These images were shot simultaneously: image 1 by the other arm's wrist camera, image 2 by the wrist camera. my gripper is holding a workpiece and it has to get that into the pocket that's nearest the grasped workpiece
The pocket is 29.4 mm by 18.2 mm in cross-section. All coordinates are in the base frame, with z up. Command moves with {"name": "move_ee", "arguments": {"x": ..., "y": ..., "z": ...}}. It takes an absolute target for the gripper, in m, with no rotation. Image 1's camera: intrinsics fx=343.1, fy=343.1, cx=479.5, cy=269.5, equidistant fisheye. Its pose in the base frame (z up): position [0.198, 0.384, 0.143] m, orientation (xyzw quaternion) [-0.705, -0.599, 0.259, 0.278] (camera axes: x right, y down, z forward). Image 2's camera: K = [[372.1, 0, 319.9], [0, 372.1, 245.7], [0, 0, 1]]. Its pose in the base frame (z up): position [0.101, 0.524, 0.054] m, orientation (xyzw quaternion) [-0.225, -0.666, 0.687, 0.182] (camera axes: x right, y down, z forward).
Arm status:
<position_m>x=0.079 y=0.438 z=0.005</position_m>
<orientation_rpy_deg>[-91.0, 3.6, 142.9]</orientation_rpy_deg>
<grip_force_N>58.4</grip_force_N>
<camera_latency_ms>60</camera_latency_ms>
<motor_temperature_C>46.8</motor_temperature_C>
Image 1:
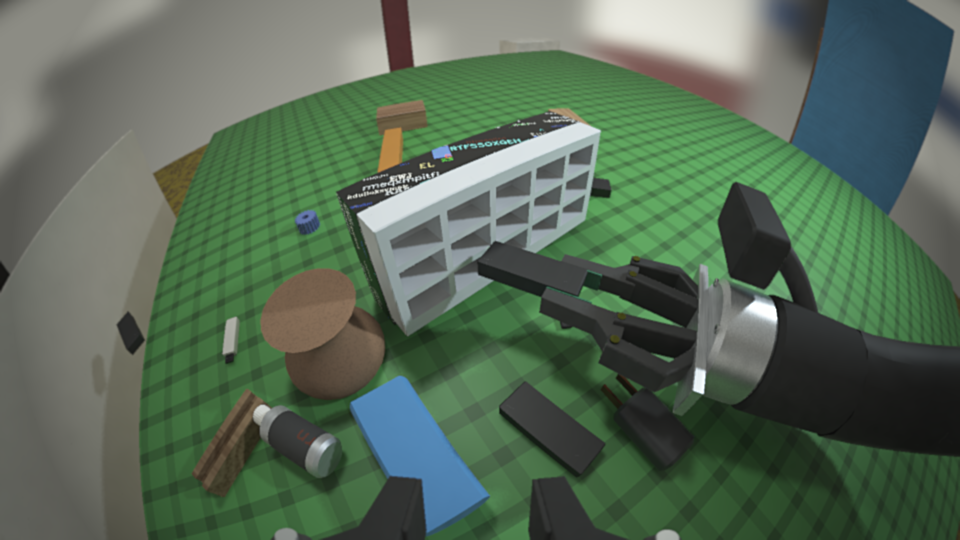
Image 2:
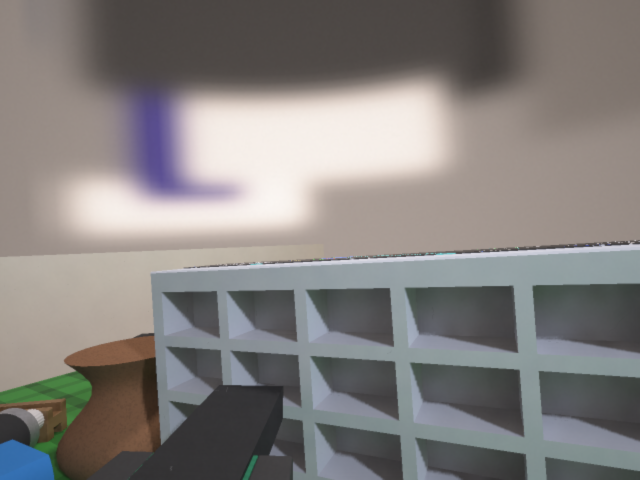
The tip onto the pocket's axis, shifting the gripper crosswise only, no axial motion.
{"name": "move_ee", "arguments": {"x": 0.080, "y": 0.437, "z": 0.009}}
